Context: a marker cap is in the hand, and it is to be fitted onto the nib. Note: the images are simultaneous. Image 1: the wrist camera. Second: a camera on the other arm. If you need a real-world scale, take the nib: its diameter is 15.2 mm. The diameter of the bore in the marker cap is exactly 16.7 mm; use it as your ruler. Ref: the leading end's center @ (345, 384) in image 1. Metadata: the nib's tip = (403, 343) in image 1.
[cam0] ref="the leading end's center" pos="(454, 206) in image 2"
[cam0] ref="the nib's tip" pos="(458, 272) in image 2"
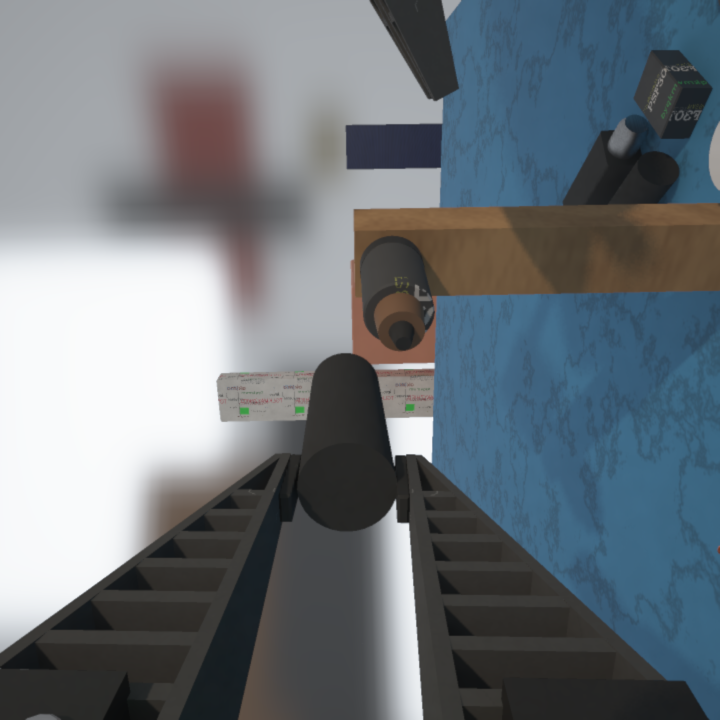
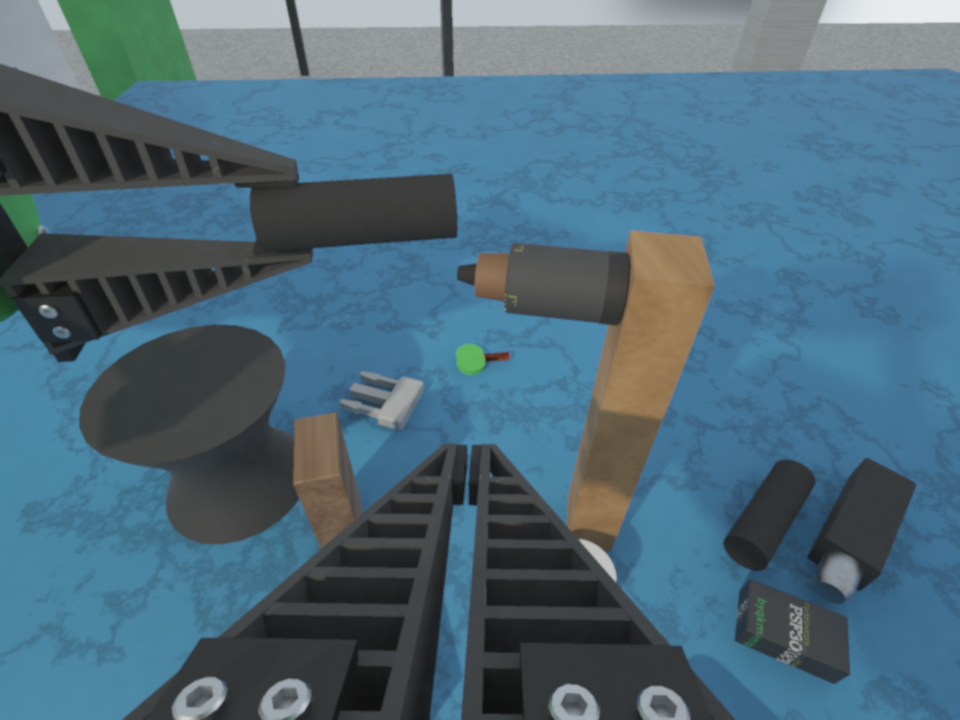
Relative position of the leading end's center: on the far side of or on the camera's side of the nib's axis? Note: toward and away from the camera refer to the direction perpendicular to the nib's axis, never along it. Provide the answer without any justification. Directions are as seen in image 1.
Far side

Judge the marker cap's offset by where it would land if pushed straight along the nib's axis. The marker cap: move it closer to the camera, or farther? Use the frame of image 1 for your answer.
Closer

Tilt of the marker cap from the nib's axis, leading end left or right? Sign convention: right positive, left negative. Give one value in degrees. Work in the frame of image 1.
-2

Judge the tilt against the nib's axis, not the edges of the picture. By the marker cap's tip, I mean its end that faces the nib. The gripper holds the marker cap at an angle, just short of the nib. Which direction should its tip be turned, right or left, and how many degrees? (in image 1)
Right, 2 degrees

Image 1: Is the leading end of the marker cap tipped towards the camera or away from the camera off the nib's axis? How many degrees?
17 degrees away
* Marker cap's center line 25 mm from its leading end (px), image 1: (346, 419)
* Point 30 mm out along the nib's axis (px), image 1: (414, 412)
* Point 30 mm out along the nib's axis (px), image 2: (366, 263)
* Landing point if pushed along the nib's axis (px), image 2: (464, 207)
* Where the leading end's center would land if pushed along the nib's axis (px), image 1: (345, 378)
